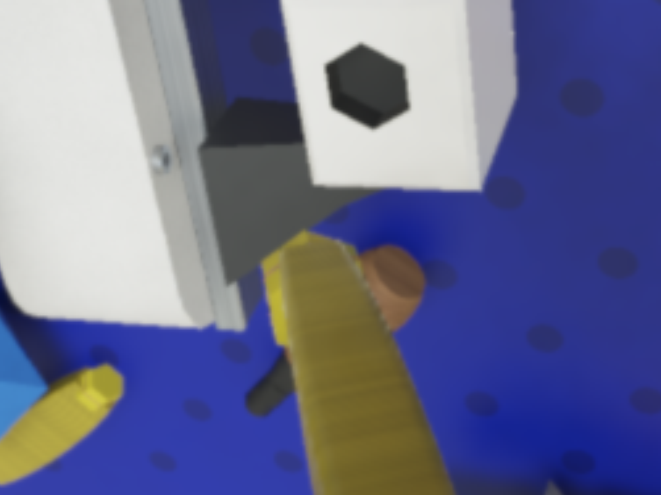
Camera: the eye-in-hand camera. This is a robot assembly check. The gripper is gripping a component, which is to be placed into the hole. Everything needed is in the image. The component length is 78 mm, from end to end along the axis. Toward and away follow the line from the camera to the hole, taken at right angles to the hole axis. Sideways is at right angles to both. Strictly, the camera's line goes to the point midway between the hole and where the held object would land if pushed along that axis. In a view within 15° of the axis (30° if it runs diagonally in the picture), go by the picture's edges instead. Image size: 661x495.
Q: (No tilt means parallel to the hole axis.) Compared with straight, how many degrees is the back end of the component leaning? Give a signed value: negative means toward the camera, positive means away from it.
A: -18.2°
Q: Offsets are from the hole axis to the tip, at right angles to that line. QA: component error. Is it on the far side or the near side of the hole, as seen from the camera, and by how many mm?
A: Far side, 8.3 mm
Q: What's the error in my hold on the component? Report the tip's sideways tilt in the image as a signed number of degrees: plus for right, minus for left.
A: -20.6°
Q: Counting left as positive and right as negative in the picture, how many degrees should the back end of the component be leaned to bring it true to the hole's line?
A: 20.6°
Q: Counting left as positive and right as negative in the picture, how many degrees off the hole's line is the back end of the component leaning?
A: -20.6°
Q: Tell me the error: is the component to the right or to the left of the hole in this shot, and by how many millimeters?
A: To the right, 5.8 millimeters
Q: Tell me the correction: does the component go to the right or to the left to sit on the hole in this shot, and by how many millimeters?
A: To the left, 5.8 millimeters
